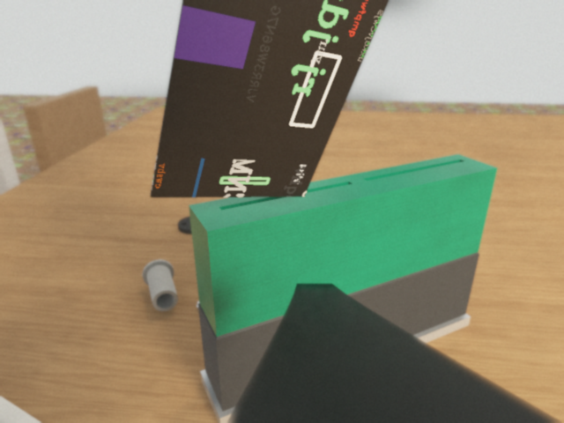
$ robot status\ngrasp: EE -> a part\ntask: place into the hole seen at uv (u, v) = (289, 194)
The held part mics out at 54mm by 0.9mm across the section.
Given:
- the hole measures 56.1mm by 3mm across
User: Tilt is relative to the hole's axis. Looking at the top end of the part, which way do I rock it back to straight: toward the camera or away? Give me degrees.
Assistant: Away from the camera, 12.2°
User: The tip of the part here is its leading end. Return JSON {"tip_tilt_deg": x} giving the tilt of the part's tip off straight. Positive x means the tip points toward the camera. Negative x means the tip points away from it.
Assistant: {"tip_tilt_deg": -12.2}
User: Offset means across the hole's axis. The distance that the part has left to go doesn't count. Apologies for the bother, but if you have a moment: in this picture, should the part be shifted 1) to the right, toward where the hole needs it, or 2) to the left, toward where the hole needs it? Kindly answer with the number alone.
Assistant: 1
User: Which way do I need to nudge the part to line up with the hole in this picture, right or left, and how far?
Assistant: Right, 19.6 mm
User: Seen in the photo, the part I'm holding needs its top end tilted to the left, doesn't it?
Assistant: Yes
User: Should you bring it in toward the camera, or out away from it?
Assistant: Out away from it
